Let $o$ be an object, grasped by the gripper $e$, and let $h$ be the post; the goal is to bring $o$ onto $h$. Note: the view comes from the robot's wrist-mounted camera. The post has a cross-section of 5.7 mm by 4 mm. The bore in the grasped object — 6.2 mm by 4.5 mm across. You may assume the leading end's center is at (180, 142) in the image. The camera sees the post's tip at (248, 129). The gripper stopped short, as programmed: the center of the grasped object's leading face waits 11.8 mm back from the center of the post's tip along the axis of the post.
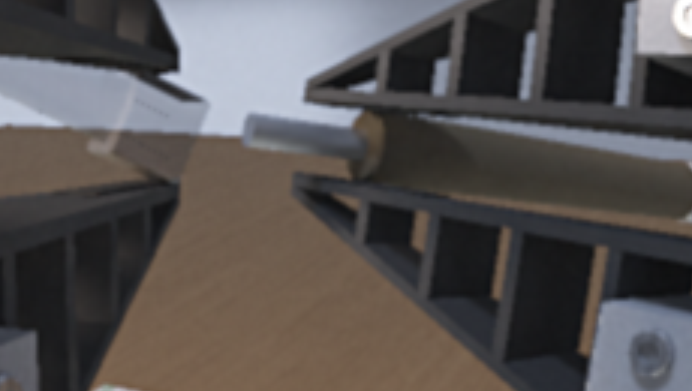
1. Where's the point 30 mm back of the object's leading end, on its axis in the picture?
(13, 60)
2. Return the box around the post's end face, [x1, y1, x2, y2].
[242, 112, 253, 146]
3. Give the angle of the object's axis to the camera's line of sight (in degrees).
68 deg
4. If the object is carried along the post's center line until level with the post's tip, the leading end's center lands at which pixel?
(245, 150)
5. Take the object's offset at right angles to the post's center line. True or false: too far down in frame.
True
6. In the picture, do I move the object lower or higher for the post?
Move it higher in the picture.
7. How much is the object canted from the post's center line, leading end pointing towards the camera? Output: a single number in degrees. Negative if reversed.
0
